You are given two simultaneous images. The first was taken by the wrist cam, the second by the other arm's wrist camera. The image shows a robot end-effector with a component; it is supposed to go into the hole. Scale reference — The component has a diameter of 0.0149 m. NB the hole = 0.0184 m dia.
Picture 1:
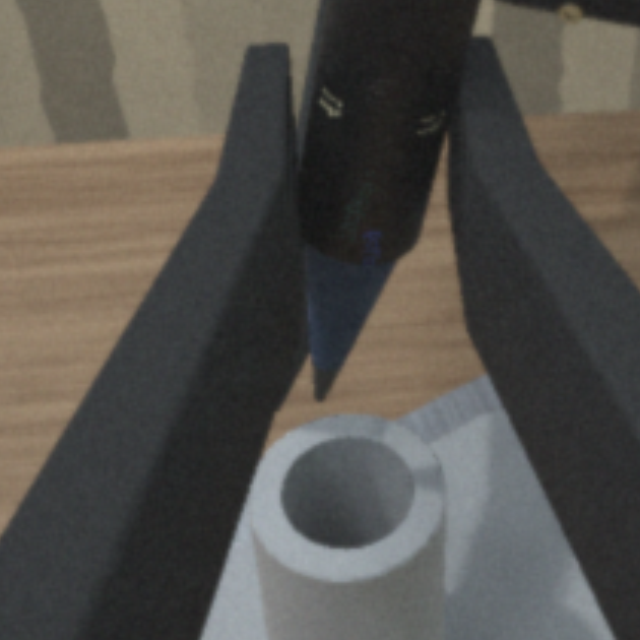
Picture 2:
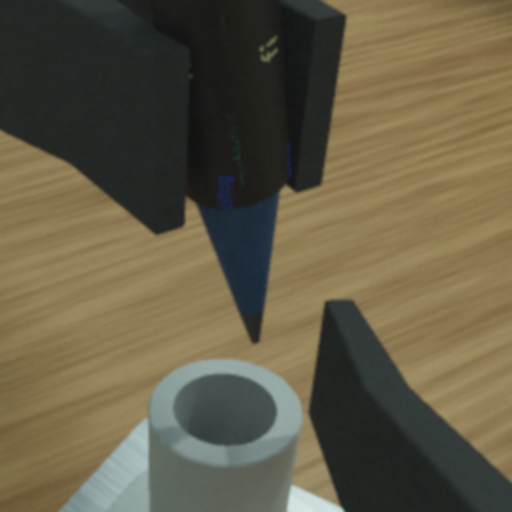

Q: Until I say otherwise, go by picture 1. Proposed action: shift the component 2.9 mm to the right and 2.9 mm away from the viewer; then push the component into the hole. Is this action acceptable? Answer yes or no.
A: No. That move goes the wrong way. Swing the component's upper end 11° to the left, pivoting on its leading end. Shift the component 2.9 mm to the right and 2.9 mm toward the viewer. Then push it straight in.
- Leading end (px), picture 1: (319, 397)
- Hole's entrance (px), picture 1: (347, 490)
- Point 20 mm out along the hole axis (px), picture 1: (342, 394)
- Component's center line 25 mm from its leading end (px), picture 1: (348, 260)
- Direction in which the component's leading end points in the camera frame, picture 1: [-0.19, 0.77, 0.61]
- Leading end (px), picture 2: (255, 340)
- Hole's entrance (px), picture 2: (225, 408)
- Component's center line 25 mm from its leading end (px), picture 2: (239, 215)
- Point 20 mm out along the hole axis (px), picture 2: (231, 319)
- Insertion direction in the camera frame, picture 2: [0.00, 0.73, 0.68]
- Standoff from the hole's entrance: 16.3 mm
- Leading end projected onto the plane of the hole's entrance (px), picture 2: (247, 412)
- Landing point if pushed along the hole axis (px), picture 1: (325, 475)
